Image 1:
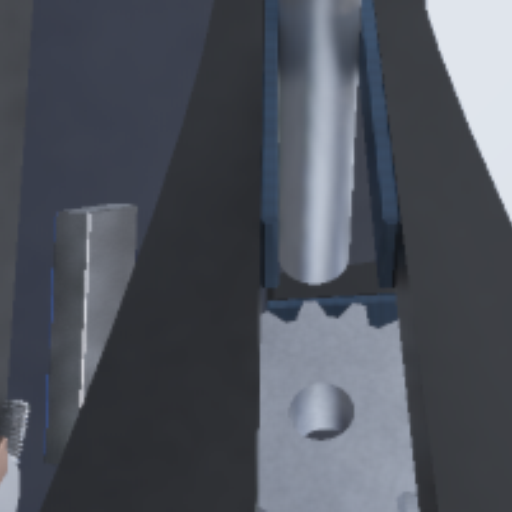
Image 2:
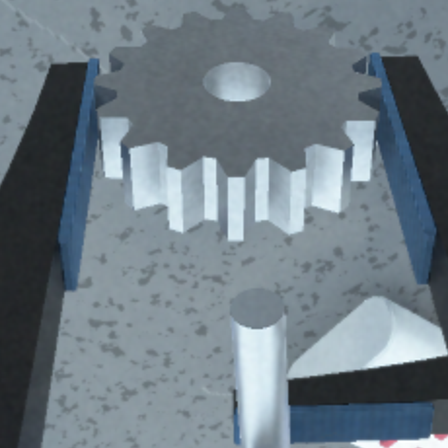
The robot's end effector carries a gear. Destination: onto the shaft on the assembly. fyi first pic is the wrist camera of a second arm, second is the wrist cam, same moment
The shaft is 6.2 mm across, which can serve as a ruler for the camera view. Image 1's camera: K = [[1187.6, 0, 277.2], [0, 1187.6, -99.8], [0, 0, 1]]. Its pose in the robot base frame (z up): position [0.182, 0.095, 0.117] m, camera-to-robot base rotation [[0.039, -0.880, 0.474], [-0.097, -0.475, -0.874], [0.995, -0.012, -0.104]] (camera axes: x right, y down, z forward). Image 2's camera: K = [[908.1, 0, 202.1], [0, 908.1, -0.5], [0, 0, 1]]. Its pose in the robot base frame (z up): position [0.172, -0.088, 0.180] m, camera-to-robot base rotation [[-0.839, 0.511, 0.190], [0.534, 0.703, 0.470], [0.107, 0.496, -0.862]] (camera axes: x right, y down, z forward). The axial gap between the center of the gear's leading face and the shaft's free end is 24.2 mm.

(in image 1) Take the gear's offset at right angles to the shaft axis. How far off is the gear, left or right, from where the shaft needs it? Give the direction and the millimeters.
1 mm right
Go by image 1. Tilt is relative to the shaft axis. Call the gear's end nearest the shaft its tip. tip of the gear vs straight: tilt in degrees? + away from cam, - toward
+2.9°
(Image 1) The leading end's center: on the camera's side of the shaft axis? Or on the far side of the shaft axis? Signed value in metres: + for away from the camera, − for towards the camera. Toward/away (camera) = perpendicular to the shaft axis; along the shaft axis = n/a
0.001
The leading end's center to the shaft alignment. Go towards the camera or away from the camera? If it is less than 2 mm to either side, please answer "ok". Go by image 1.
ok
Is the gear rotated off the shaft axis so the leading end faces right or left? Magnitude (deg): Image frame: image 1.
4.0 degrees left
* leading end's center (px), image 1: (321, 411)
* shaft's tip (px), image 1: (313, 254)
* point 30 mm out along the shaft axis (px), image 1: (308, 455)
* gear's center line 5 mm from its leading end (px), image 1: (324, 443)
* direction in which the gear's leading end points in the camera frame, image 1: [-0.07, -0.86, -0.50]
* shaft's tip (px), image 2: (257, 308)
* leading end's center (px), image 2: (236, 139)
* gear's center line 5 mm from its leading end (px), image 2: (236, 99)
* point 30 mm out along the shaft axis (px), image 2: (243, 82)
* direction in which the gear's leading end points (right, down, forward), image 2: [0.02, 0.86, 0.50]
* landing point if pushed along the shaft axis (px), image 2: (248, 317)
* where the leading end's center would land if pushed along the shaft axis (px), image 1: (327, 245)
